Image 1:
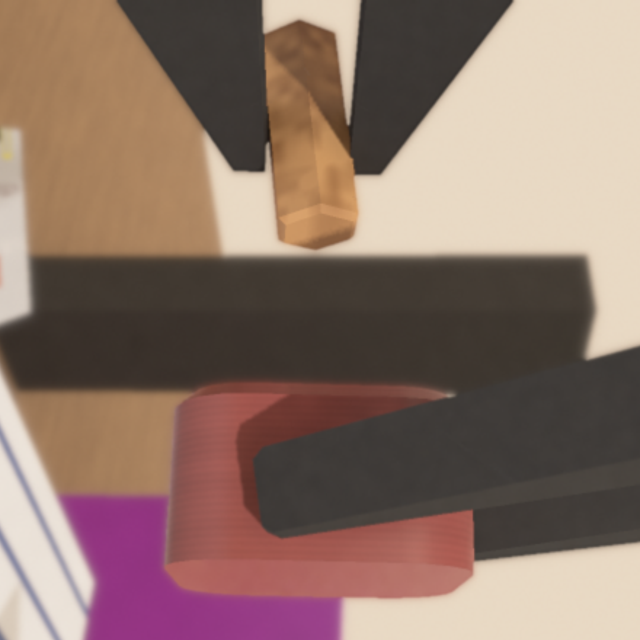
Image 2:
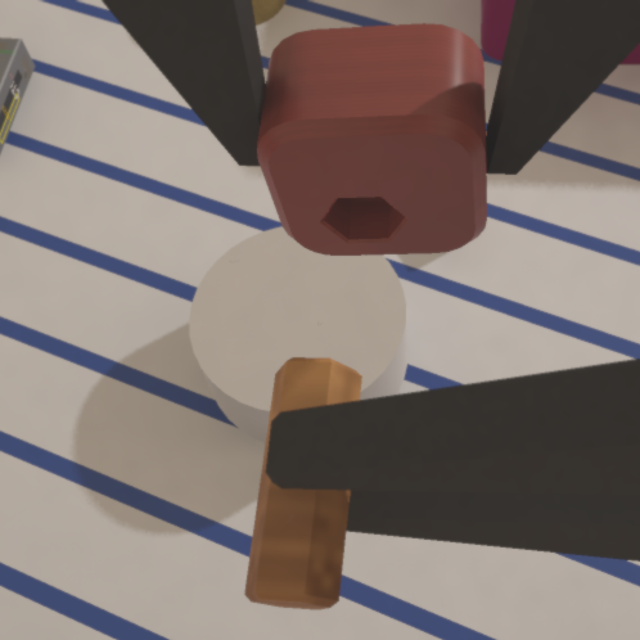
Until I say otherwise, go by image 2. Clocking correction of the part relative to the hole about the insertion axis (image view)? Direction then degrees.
CW 3 deg

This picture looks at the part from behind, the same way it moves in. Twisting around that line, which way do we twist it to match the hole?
Clockwise.

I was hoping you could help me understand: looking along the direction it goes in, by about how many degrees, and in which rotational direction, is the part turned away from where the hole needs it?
3° counterclockwise

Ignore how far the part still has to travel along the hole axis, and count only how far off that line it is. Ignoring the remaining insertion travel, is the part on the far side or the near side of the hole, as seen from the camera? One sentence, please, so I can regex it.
It is on the near side.

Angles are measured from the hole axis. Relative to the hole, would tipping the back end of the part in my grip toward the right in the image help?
Yes

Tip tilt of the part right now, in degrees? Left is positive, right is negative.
-2°

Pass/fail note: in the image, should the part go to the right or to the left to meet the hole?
To the right

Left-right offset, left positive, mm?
4.1 mm

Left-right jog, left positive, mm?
-4.1 mm

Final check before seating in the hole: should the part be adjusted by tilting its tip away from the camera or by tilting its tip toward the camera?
It should be adjusted by tilting its tip 7° away from the camera.

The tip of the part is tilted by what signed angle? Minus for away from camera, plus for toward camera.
+7°
